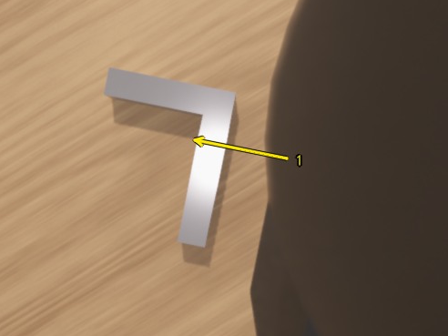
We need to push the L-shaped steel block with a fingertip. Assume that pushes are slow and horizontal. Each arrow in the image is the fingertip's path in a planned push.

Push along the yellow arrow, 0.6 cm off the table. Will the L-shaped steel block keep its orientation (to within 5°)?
Yes.
